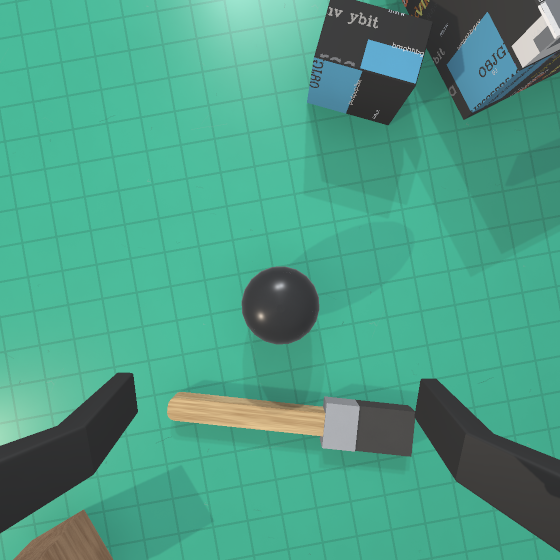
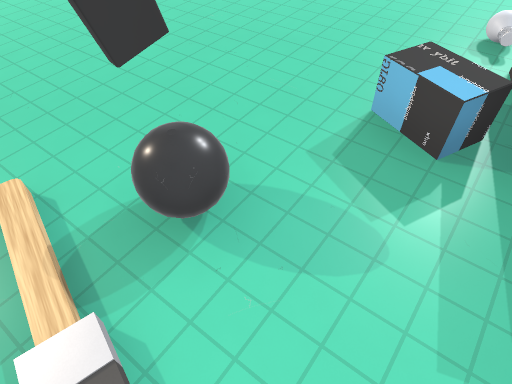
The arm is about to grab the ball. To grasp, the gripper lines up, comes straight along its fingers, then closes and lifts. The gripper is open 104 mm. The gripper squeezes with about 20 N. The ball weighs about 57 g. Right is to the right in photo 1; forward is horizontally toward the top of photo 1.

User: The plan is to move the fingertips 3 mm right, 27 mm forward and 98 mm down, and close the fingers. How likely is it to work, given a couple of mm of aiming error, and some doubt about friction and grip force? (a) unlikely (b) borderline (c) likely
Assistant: c

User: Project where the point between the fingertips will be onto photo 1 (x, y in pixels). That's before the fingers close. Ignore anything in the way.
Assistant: [281, 303]

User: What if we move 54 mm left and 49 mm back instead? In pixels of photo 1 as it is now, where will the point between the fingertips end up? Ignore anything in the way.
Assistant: [130, 529]

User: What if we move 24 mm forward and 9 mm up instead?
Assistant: [276, 335]

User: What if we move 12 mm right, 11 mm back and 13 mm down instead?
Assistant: [306, 410]

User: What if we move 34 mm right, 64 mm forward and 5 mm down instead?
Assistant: [364, 225]

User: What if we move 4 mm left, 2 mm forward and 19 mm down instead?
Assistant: [268, 373]

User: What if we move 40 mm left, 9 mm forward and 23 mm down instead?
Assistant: [189, 354]

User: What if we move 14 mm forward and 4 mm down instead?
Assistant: [276, 354]
